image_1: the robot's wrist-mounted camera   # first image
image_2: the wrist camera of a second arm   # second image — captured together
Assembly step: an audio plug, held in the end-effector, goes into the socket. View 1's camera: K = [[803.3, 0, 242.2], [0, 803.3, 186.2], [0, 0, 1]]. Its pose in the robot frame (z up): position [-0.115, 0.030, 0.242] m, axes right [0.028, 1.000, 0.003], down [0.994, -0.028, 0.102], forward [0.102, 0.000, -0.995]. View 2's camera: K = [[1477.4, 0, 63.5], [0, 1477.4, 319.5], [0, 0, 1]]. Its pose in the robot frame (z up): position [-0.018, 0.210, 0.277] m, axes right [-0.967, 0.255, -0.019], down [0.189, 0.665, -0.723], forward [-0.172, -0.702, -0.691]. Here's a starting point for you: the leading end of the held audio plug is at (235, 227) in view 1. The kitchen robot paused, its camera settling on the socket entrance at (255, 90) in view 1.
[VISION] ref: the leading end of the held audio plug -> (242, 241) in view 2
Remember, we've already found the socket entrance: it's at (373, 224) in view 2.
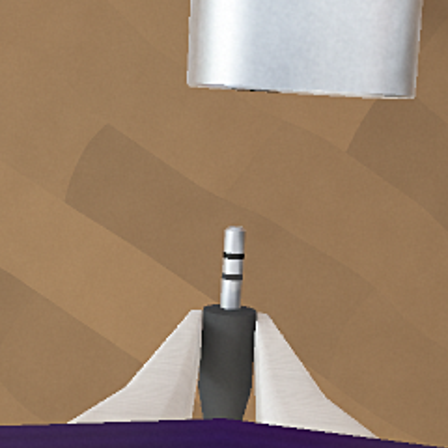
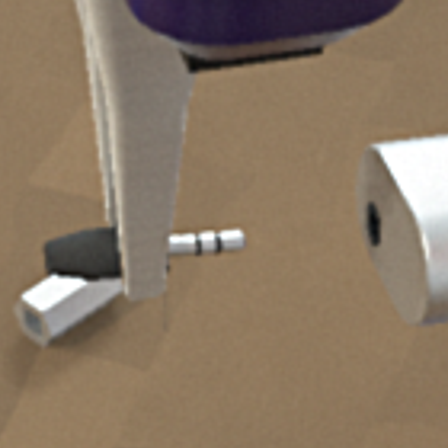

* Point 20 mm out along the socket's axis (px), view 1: (247, 212)
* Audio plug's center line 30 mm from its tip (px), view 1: (223, 403)
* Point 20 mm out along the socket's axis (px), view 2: (261, 238)
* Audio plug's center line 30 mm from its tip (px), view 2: (72, 256)
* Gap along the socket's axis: 23 mm
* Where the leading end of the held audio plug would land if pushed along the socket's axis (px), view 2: (369, 224)
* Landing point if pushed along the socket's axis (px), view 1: (243, 90)
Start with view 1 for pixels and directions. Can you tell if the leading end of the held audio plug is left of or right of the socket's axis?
Left
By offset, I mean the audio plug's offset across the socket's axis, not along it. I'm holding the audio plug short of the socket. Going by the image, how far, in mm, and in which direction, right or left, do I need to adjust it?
2 mm, right
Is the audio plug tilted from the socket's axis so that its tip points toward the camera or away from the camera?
Away
